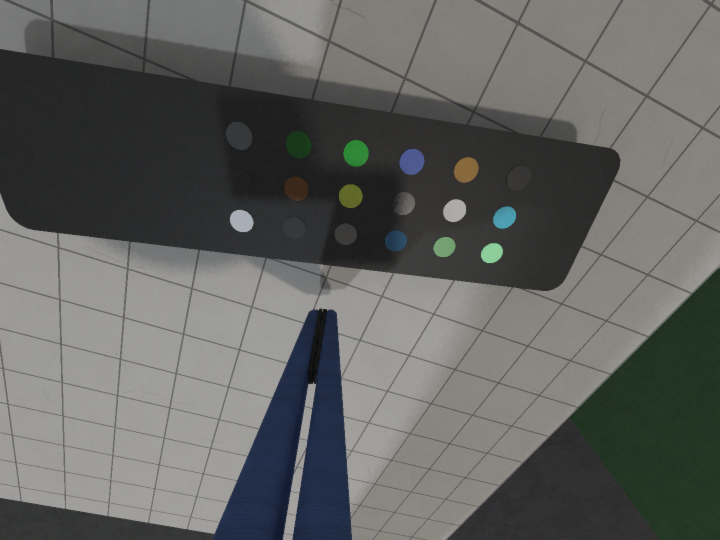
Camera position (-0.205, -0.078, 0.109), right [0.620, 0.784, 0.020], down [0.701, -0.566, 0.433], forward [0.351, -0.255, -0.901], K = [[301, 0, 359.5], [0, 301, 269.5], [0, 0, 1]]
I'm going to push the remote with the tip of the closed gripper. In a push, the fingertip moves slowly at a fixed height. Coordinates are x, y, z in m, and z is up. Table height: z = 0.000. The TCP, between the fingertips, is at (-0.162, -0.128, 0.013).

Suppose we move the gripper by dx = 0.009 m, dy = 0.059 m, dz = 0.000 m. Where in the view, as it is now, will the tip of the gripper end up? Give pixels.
(471, 240)

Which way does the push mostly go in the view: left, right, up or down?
right

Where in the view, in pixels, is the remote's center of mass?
(313, 184)

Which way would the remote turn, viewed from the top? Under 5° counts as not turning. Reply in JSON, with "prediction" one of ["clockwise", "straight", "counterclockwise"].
{"prediction": "counterclockwise"}
